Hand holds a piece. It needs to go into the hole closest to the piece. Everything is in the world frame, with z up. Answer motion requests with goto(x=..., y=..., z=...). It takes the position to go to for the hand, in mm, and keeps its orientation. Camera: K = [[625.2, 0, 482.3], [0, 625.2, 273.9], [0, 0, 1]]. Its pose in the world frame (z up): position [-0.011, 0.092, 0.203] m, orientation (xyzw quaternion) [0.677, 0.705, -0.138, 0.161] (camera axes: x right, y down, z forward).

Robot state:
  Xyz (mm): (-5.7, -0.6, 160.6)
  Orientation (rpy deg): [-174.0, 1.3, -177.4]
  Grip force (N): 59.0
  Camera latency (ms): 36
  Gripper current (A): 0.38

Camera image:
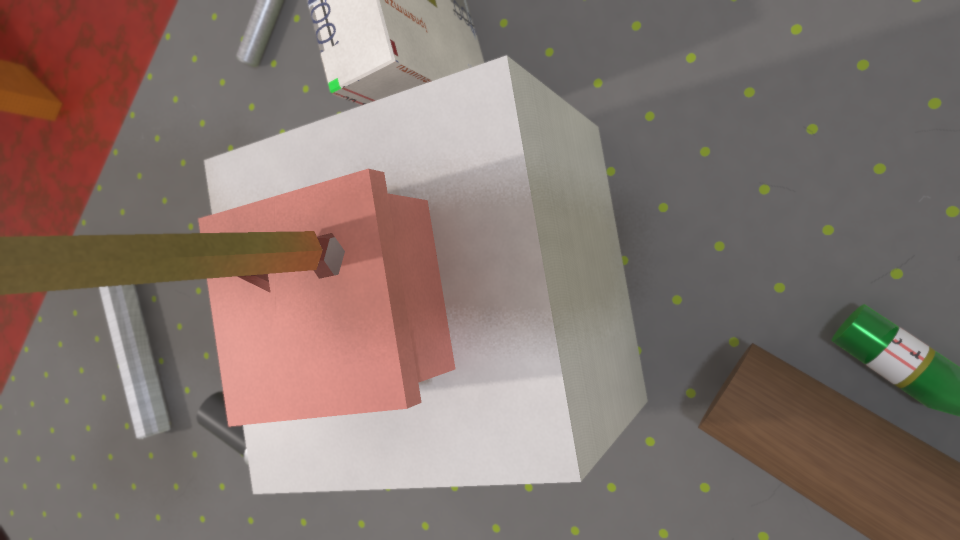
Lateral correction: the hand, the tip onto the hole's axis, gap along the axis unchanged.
goto(x=-4.7, y=1.2, z=160.6)
